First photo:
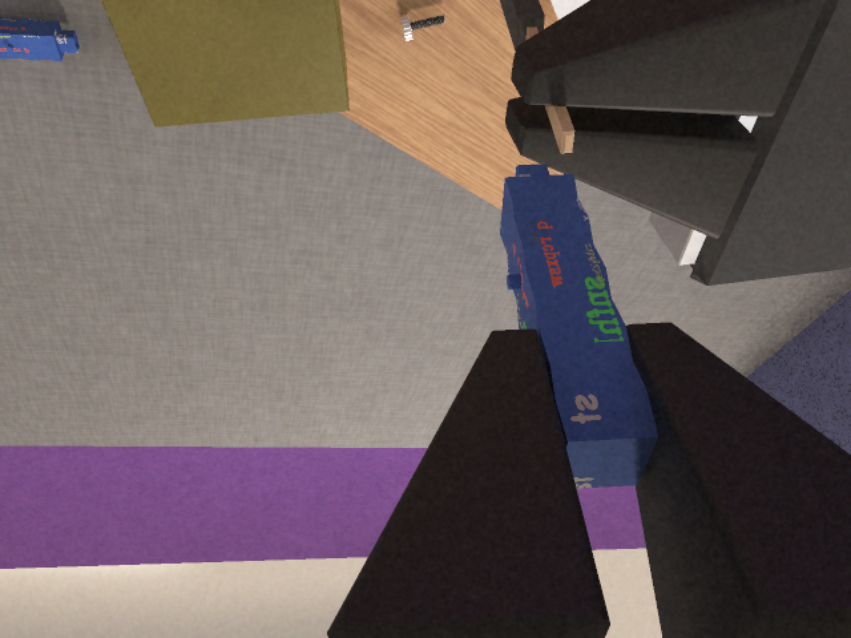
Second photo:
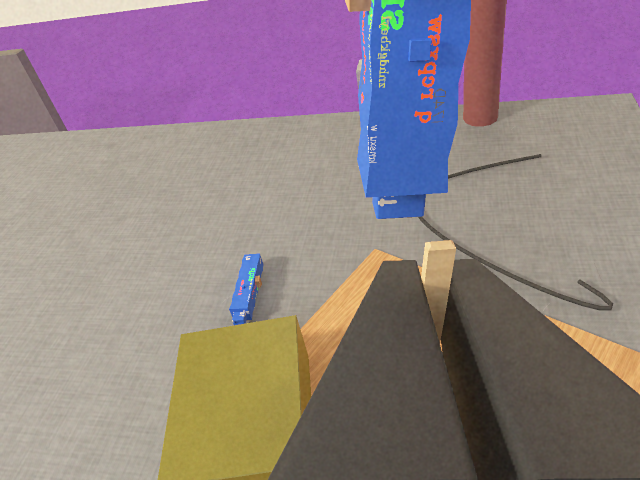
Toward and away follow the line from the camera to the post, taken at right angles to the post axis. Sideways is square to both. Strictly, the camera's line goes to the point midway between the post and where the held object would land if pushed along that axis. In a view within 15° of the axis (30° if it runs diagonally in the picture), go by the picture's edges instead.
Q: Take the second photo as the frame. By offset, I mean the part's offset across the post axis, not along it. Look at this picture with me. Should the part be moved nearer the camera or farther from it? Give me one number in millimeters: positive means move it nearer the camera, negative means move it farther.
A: +6.4 mm

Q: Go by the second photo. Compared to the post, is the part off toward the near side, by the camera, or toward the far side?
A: Toward the far side, 6.4 mm.

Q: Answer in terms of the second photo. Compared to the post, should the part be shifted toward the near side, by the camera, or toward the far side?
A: Toward the near side, 6.4 mm.

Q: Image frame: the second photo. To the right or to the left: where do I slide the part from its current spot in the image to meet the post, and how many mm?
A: To the right, 10.0 mm

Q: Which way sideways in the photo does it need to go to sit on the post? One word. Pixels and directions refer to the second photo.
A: right
